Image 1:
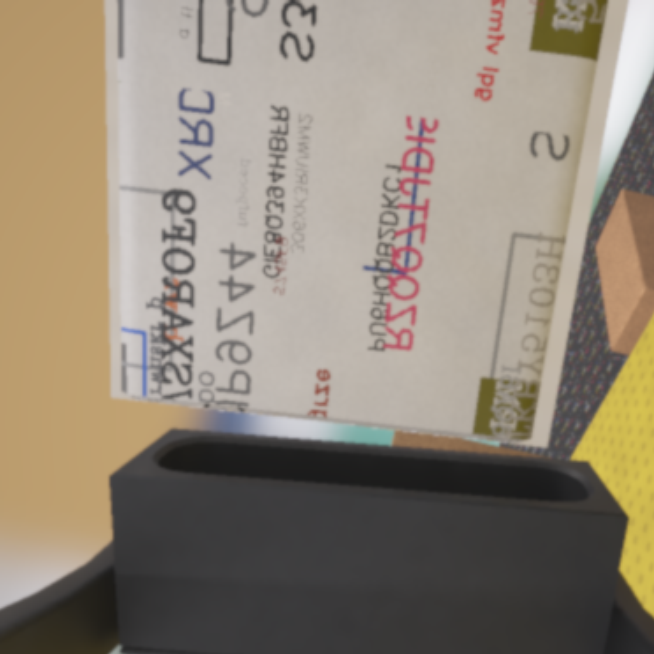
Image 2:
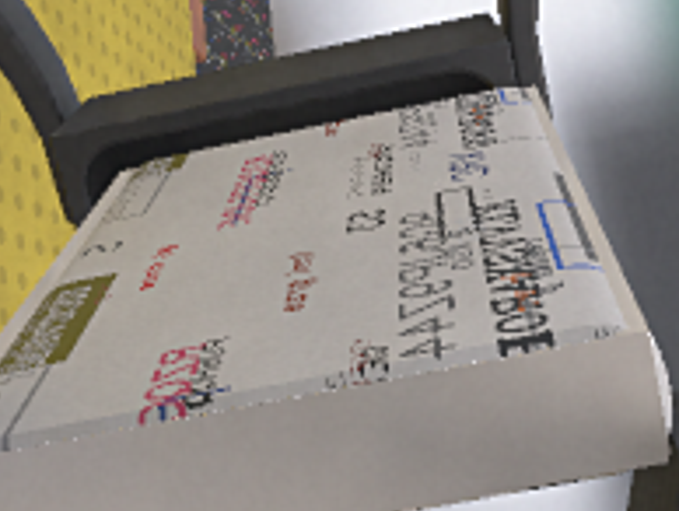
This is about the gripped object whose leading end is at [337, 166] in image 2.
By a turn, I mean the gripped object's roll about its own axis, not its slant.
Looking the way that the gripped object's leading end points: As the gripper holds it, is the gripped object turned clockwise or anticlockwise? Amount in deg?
18 degrees anticlockwise
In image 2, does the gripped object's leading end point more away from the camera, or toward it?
away
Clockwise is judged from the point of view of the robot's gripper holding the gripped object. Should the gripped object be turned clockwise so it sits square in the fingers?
yes
